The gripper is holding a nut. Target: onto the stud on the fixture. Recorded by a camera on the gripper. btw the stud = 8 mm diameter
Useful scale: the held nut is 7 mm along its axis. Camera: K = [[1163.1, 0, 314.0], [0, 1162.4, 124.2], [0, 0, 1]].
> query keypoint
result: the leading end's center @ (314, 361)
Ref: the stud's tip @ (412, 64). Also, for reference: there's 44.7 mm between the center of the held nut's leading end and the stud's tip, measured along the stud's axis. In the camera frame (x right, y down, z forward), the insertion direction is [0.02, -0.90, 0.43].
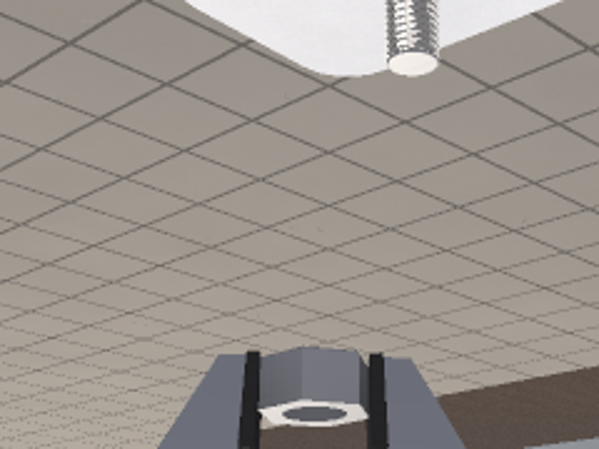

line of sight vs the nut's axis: 74°

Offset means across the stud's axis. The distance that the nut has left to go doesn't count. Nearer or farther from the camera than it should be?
nearer

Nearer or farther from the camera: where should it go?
farther
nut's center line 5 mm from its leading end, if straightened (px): (313, 400)
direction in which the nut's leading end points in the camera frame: [0.00, -0.89, 0.46]
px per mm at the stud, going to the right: 6.8
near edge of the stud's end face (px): (413, 51)
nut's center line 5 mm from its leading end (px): (314, 400)

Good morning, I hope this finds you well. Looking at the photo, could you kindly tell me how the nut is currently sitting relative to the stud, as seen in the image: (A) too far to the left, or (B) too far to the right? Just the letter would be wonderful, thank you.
A

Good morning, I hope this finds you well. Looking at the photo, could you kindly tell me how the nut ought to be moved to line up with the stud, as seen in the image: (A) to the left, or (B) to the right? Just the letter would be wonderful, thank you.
B
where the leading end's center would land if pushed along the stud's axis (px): (319, 56)
